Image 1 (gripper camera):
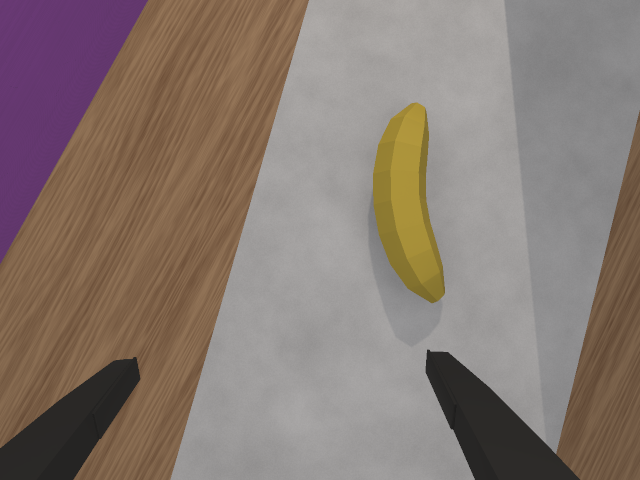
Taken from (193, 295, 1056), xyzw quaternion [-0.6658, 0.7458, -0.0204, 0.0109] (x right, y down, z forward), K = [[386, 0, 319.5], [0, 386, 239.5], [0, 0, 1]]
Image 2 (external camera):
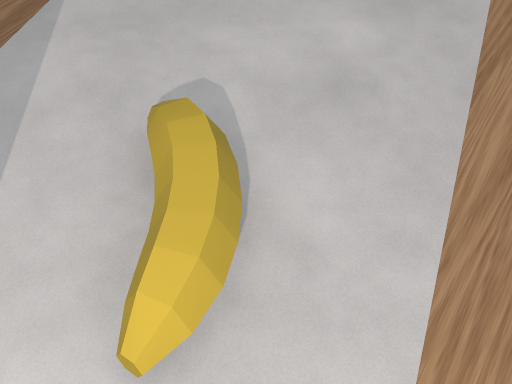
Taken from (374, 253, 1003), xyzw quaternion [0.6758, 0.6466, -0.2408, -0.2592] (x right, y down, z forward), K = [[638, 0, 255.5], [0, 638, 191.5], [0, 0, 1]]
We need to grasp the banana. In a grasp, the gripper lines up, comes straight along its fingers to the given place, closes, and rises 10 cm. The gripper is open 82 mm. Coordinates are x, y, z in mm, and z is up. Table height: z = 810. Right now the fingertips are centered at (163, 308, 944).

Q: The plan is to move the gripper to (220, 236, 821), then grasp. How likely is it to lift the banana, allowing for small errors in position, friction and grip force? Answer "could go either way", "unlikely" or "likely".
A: likely

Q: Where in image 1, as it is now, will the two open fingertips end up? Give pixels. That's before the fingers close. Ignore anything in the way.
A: (340, 202) and (473, 199)

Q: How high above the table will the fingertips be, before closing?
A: 11 mm
